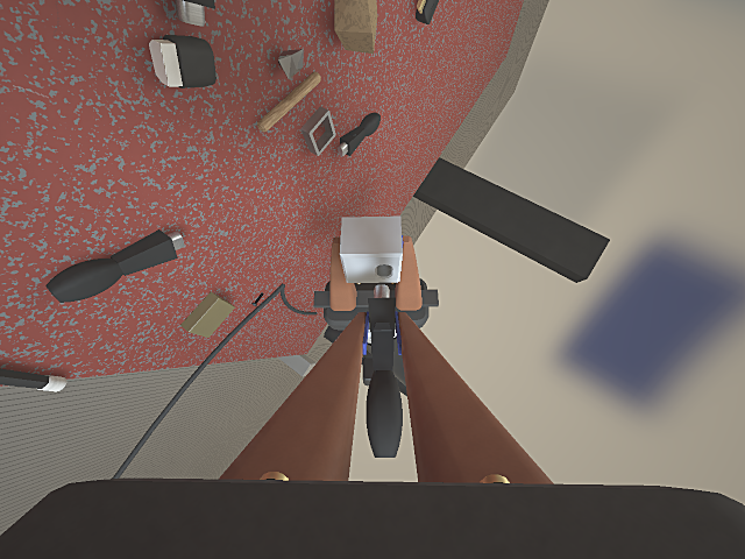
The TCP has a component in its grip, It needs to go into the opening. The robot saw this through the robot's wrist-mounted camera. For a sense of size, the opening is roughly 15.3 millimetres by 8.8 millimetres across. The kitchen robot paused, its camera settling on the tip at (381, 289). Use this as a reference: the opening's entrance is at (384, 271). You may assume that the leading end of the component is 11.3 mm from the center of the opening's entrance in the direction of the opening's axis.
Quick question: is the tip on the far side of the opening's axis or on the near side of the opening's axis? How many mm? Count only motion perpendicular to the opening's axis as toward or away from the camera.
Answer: far side, 0.6 mm

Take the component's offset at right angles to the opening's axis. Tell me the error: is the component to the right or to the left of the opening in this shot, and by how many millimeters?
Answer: To the left, 1.7 millimeters

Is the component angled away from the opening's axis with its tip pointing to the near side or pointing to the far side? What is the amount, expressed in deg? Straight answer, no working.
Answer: 0.0 degrees

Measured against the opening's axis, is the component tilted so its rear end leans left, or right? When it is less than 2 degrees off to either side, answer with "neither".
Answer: neither

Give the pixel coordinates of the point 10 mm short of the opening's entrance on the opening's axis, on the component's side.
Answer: (384, 287)

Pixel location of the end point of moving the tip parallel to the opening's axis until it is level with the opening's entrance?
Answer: (381, 272)
